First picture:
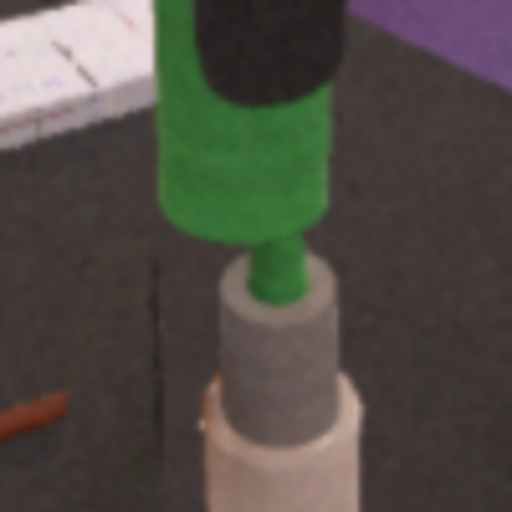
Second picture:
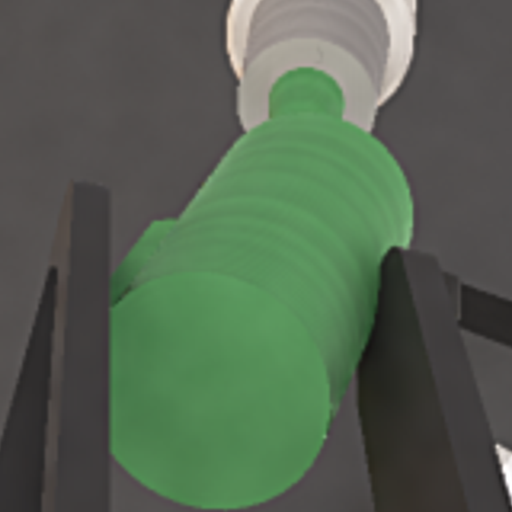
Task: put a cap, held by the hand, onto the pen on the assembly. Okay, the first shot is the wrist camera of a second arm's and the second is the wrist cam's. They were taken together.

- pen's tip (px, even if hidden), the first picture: (276, 196)
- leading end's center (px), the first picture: (243, 201)
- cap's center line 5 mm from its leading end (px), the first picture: (243, 147)
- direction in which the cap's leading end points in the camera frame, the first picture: [0.05, 0.87, 0.49]
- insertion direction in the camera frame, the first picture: [0.08, 0.80, 0.60]
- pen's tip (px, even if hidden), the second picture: (297, 153)
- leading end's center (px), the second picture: (312, 208)
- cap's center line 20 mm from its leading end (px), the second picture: (251, 313)
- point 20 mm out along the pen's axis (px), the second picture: (273, 275)
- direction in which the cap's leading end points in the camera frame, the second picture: [0.27, -0.18, 0.95]
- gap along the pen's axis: 1.5 mm
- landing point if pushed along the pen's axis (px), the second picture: (313, 200)
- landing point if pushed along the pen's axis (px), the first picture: (244, 215)
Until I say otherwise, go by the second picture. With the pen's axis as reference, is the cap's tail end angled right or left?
left
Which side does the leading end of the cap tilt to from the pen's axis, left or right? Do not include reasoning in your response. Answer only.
right
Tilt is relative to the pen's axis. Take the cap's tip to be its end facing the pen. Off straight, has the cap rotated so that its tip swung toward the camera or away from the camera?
Away from the camera
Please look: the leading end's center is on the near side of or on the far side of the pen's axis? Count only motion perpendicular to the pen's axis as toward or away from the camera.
far side
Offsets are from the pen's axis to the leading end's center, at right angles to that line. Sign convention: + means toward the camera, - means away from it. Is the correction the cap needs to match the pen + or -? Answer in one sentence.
The correction is +.
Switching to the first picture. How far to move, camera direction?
2.3 mm away from the camera.
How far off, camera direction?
2.3 mm too close to the camera.
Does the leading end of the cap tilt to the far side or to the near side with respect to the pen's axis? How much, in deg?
8 degrees to the near side
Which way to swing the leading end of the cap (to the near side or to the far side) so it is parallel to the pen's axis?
far side
